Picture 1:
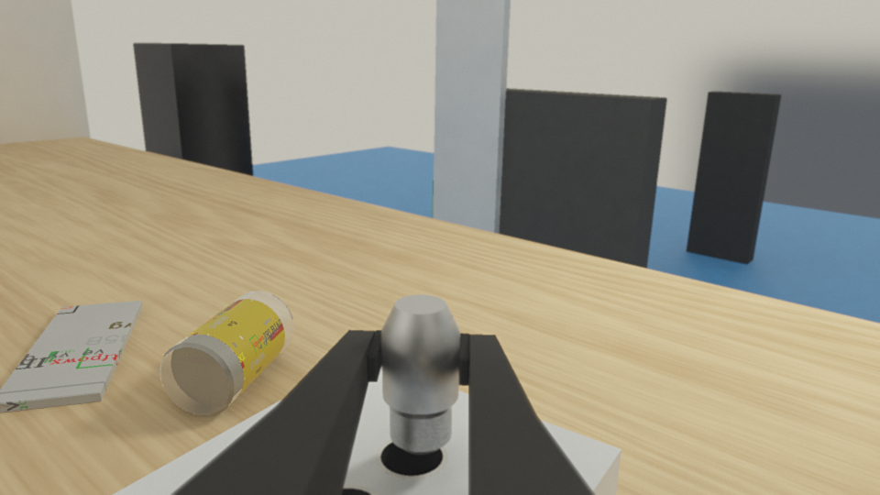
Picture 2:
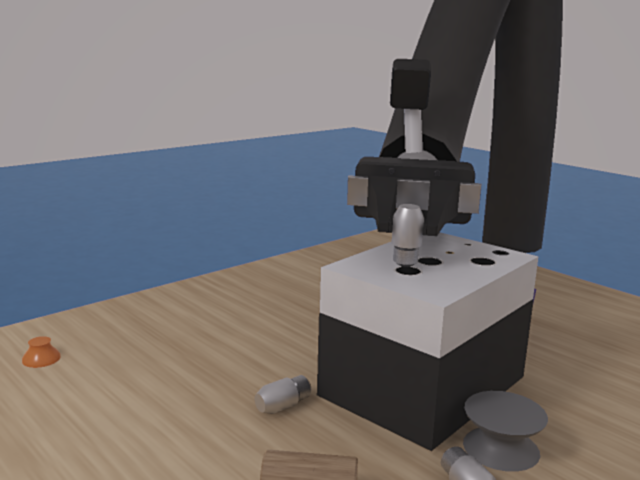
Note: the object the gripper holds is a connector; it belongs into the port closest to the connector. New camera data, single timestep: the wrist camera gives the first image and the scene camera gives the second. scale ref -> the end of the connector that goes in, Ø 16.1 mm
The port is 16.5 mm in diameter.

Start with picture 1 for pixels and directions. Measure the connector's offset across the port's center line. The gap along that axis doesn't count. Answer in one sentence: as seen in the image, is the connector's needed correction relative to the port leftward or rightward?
Its needed correction is leftward.

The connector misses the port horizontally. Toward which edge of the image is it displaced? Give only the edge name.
right
